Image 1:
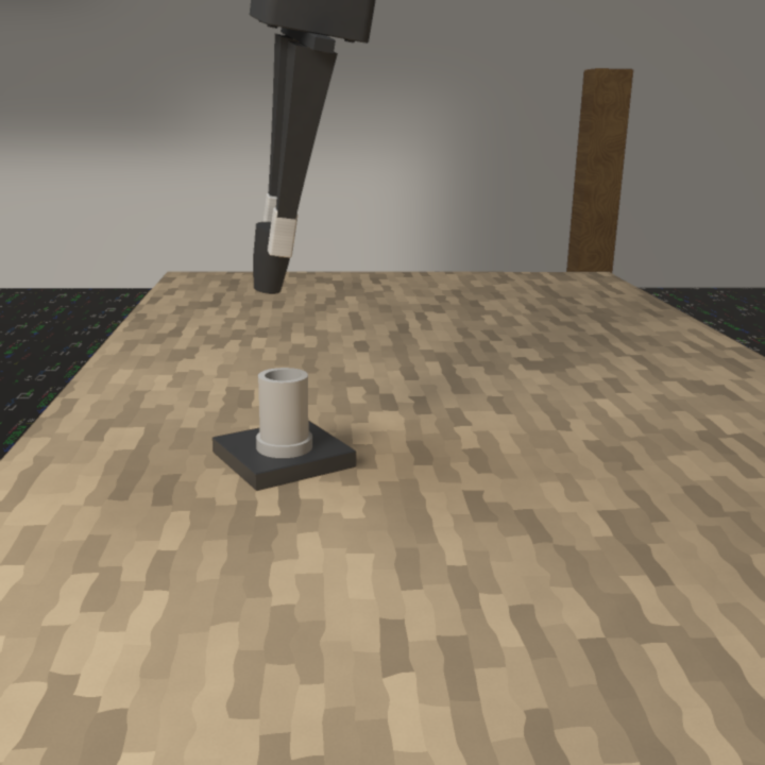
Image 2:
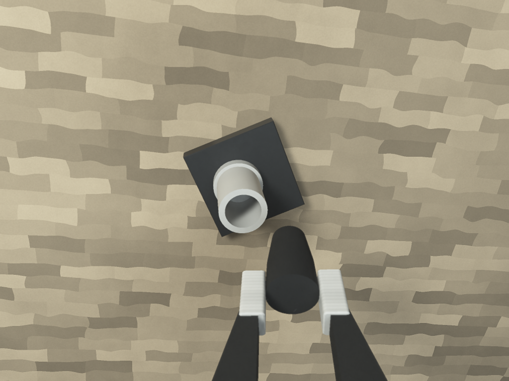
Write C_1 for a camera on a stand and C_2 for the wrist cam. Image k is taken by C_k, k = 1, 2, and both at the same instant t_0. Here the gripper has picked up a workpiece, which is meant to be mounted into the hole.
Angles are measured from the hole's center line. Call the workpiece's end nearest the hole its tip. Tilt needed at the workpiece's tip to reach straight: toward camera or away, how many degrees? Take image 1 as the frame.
Toward, 7°

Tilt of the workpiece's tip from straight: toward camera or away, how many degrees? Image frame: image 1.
Away, 7°

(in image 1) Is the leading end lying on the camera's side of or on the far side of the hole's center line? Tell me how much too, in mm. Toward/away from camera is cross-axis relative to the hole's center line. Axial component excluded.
Far side, 16.1 mm

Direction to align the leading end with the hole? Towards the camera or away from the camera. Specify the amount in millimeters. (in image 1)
Towards, 16.1 mm

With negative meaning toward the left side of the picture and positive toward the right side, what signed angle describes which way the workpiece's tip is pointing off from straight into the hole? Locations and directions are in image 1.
-9°

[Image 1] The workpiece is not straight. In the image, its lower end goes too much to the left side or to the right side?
left

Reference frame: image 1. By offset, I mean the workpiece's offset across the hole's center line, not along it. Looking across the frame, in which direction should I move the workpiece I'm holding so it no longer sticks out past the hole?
To the right.

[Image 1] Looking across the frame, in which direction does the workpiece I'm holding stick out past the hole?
To the left.
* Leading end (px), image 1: (267, 289)
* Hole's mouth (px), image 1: (283, 375)
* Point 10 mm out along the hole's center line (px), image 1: (282, 357)
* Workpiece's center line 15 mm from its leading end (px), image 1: (270, 262)
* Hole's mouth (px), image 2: (243, 211)
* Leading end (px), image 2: (288, 239)
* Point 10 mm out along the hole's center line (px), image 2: (244, 219)
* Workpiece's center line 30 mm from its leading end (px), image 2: (291, 287)
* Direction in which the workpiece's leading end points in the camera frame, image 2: [0.03, -0.52, 0.86]
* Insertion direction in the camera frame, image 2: [-0.11, -0.39, 0.92]
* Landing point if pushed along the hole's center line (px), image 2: (274, 199)
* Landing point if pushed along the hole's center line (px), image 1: (269, 366)

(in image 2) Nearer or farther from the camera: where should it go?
farther
